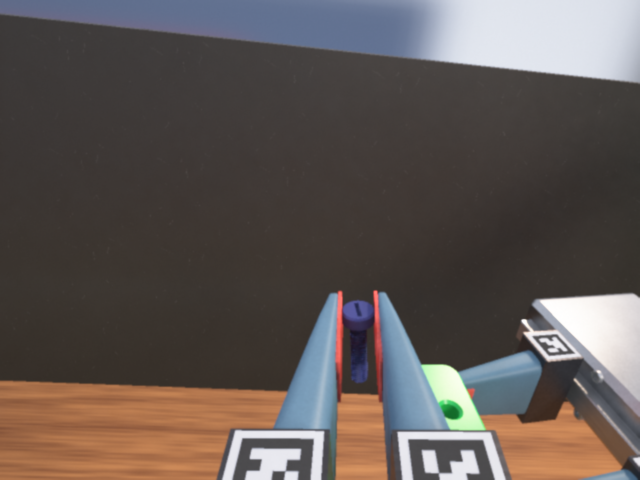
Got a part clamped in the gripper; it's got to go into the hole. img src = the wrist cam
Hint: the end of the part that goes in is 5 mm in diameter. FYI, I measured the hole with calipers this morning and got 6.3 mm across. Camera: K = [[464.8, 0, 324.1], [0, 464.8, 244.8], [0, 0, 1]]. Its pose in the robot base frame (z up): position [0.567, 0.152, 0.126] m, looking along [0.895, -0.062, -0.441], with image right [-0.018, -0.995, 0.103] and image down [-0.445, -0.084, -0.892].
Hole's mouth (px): (450, 409)
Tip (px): (359, 377)
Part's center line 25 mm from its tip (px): (358, 310)
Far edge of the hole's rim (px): (451, 402)
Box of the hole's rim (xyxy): [440, 401, 460, 417]
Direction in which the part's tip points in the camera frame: [0.05, 0.88, 0.47]
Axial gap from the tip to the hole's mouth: 9 mm
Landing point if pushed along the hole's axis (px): (355, 398)
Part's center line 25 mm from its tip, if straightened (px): (372, 311)

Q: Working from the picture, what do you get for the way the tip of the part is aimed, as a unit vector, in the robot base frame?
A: [0.03, -0.15, -0.99]

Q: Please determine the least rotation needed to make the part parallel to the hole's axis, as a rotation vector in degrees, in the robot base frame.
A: [9, -1, 0]

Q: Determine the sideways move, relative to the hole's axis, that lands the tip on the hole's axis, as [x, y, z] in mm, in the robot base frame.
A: [-1.8, -30.3, -0.3]

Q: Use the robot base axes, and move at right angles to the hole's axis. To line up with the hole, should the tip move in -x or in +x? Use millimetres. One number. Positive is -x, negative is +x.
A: 2
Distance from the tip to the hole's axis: 30 mm
